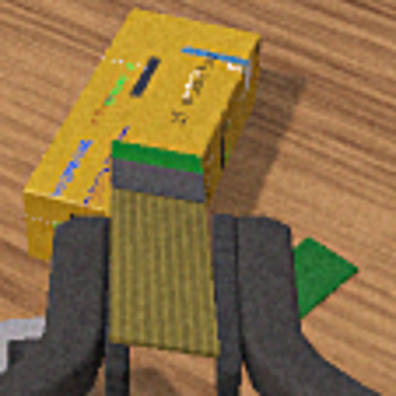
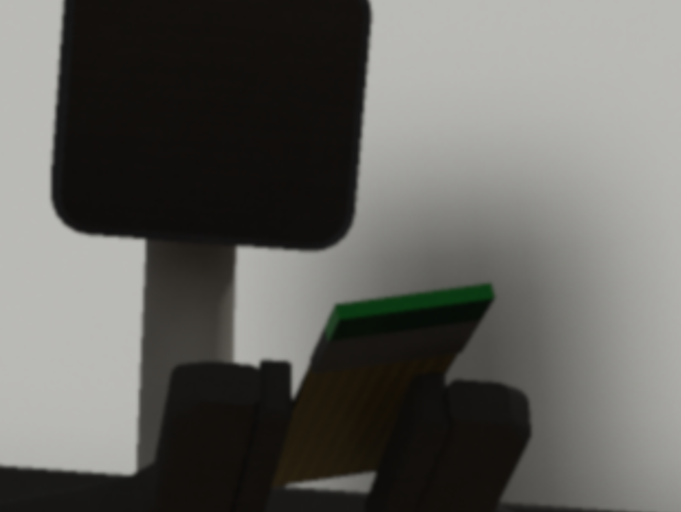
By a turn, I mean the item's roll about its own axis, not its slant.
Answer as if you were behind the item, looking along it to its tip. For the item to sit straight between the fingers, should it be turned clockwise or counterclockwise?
counterclockwise
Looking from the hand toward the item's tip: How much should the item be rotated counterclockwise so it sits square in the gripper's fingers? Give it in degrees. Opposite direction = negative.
14
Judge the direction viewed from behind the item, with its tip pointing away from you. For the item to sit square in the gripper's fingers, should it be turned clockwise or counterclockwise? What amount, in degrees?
counterclockwise, 14°
